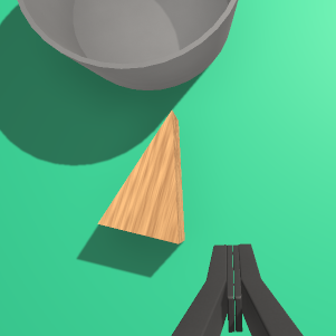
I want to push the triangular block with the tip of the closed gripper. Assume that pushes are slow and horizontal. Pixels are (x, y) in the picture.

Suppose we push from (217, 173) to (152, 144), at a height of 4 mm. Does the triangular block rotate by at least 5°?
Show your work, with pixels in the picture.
In the picture, it goes mostly left.
The center of mass is at (154, 192).
The push's line passes above the center of mass.
Pushing left, above the center of mass, turns it counterclockwise.
Answer: Yes.
